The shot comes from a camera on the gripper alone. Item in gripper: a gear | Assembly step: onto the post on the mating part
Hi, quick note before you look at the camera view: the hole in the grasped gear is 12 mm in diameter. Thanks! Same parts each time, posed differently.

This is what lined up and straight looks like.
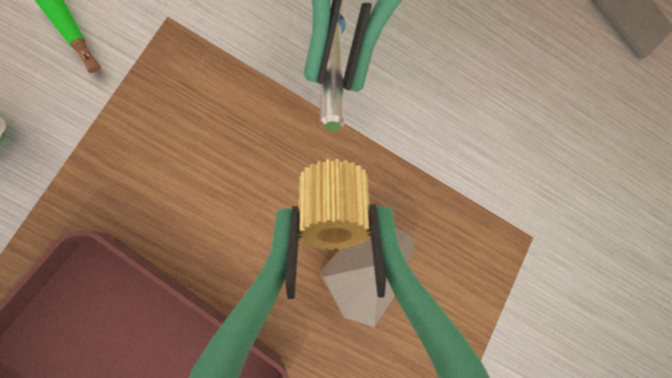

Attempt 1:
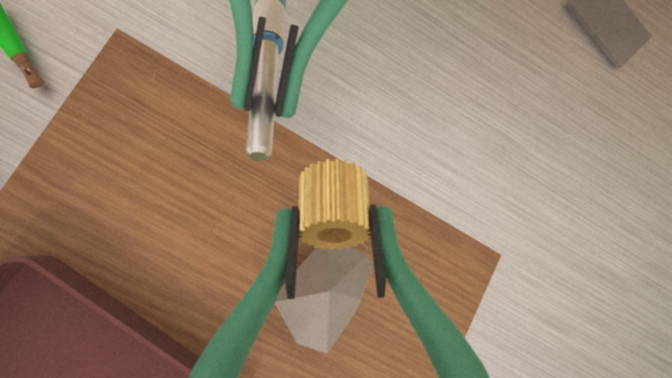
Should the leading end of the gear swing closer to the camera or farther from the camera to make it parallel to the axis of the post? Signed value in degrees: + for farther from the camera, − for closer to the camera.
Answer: 0
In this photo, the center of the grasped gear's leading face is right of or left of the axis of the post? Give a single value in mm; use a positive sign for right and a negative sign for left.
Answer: 27
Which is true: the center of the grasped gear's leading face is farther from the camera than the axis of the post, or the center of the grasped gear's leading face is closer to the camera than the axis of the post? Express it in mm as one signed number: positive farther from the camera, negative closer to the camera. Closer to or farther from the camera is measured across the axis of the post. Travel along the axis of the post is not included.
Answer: 0

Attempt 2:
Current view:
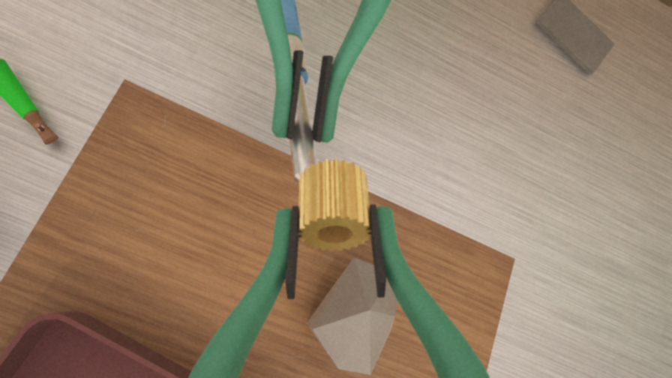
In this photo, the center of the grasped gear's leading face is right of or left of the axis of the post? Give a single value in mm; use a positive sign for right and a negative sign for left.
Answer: 10
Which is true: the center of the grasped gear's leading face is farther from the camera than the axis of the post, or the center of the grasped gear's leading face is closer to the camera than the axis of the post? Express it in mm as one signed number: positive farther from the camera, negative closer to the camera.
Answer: -5

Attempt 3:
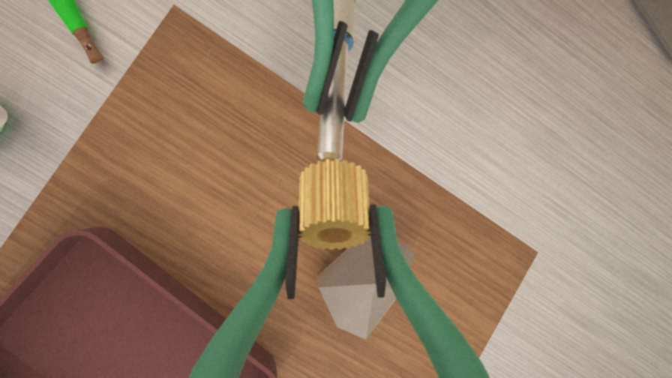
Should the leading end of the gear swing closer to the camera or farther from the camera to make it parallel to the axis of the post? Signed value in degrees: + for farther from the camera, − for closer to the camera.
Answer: -5
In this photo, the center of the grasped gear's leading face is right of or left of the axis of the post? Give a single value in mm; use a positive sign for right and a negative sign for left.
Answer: 2
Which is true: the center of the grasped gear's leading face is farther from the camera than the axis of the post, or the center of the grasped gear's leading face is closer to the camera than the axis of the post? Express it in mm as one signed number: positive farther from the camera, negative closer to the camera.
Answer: -2

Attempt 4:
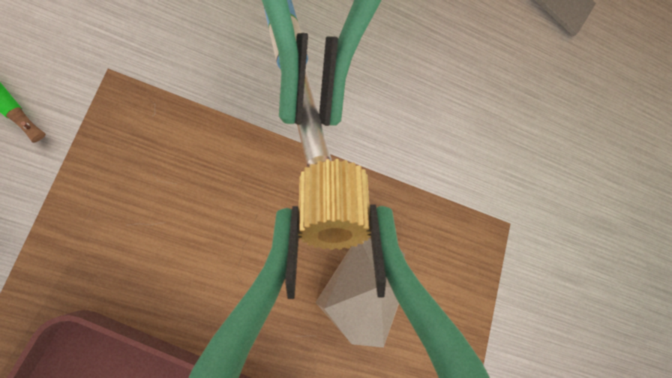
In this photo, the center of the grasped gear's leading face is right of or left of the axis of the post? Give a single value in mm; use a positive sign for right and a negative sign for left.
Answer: 4
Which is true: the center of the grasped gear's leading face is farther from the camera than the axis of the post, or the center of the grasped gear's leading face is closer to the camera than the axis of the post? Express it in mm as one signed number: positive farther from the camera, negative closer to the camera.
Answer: -3

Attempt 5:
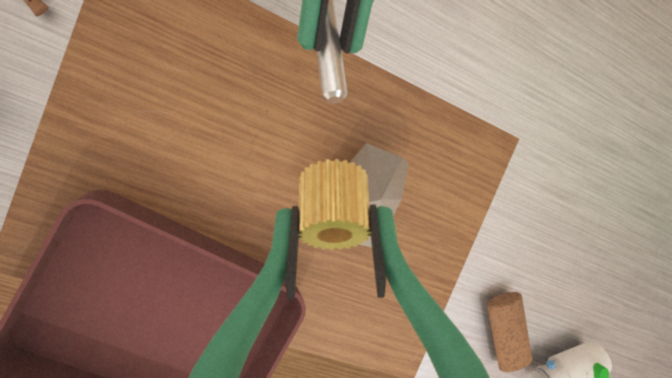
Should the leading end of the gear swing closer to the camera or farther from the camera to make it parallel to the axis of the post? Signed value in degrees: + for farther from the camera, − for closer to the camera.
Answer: -19
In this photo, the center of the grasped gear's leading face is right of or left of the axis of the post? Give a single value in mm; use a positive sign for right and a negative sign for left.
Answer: -4
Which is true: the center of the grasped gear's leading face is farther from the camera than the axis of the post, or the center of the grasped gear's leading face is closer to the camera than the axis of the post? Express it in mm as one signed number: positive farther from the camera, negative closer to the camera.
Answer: 1

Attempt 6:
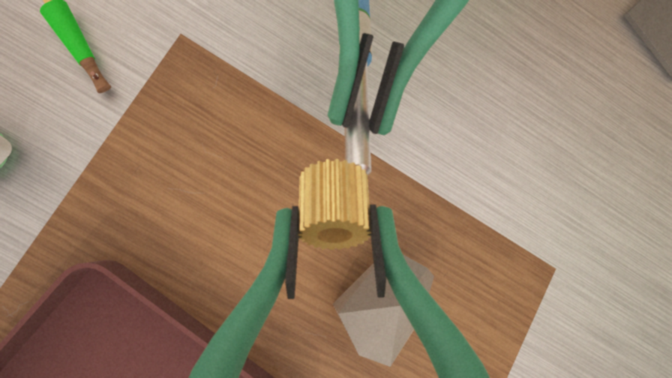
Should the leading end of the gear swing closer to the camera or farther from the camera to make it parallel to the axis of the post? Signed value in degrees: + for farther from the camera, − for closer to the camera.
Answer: -1
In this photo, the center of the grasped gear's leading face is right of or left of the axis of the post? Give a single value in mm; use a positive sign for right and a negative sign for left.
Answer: -9
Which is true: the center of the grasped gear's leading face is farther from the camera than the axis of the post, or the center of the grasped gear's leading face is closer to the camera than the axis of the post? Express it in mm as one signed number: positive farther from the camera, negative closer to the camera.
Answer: 0

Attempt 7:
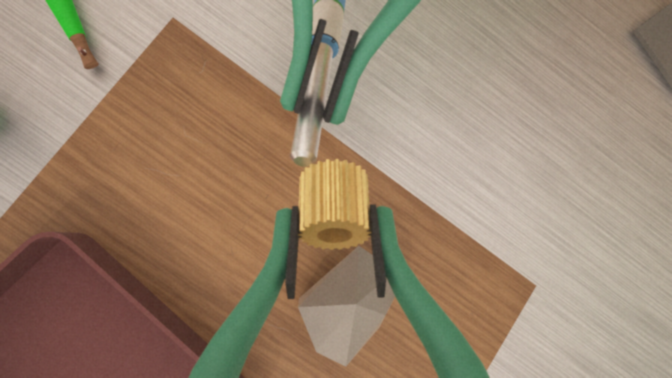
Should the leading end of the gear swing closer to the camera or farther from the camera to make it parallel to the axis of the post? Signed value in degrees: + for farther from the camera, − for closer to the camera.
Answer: -1
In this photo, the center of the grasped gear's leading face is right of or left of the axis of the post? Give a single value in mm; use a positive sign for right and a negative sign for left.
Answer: 12
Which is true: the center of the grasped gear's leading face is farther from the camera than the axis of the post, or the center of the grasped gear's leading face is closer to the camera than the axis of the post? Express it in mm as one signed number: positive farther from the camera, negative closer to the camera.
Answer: 4
